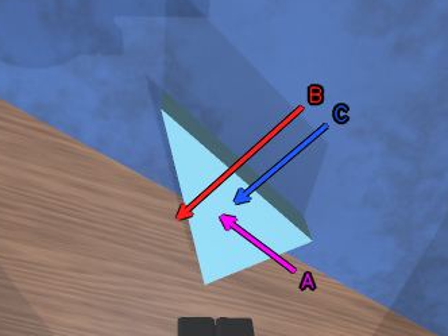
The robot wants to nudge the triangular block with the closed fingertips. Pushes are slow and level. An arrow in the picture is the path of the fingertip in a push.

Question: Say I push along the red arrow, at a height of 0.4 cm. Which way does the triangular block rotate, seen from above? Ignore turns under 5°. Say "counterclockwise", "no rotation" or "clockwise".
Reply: counterclockwise
